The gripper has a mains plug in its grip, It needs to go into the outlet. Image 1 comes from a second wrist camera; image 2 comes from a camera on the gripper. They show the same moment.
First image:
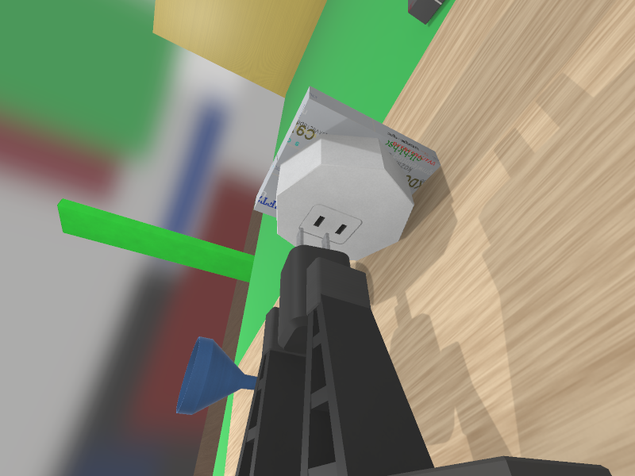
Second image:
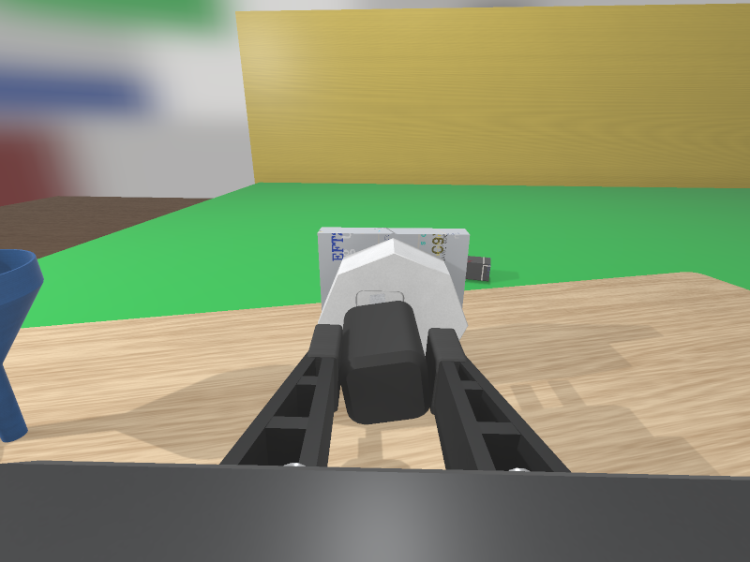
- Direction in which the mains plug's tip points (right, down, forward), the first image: [-0.05, -0.73, 0.68]
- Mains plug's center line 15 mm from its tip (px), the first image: (313, 258)
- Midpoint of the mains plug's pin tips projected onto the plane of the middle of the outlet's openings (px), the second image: (379, 299)
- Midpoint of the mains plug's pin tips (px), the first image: (312, 234)
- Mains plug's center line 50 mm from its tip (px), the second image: (385, 385)
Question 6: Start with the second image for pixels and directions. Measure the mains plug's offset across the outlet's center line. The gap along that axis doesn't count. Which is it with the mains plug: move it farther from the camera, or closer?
Move it farther from the camera, 9.7 mm.
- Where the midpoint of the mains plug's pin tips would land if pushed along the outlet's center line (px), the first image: (313, 219)
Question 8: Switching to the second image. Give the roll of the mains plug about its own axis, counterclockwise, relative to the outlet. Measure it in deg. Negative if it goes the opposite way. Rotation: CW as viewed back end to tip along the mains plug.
8
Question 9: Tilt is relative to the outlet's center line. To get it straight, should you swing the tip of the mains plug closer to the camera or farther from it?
farther
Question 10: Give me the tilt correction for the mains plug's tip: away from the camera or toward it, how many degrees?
Away from the camera, 2°
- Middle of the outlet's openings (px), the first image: (330, 225)
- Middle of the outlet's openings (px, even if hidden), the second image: (379, 318)
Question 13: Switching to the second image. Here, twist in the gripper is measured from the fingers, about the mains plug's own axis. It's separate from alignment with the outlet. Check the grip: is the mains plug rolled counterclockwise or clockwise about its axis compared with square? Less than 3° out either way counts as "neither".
Counterclockwise
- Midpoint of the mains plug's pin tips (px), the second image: (379, 308)
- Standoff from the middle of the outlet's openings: 9.8 mm
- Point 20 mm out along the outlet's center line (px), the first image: (330, 256)
